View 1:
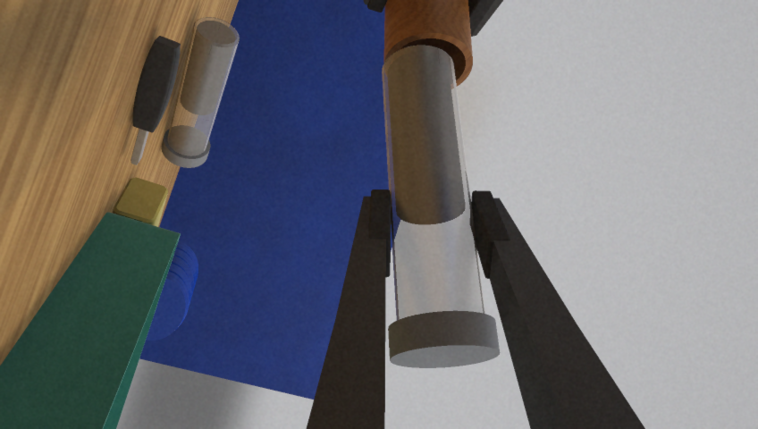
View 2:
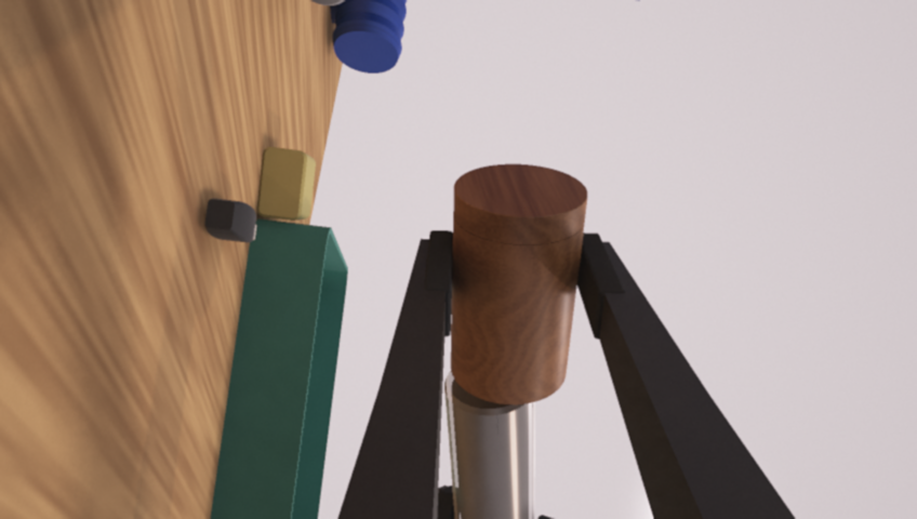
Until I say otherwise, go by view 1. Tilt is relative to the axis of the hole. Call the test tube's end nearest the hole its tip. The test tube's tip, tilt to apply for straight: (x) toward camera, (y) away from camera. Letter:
y

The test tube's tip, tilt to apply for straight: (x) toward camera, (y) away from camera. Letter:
y

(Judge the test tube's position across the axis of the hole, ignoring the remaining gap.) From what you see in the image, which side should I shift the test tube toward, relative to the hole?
The right

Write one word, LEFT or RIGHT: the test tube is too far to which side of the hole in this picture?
LEFT

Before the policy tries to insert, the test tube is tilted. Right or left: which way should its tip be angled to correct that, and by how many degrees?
Right, 3 degrees

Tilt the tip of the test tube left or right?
Right

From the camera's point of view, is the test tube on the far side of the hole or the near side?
The near side

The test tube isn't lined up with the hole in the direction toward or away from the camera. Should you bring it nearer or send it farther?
Farther

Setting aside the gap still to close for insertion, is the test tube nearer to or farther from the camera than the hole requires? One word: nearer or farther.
nearer
